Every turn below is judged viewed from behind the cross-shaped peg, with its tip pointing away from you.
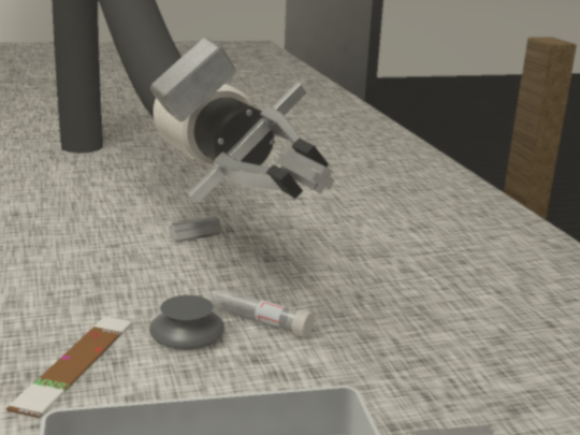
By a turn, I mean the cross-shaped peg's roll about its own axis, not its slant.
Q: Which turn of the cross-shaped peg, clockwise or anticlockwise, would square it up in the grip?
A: anticlockwise
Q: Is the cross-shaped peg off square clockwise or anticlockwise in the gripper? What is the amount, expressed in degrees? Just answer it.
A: clockwise, 22 degrees
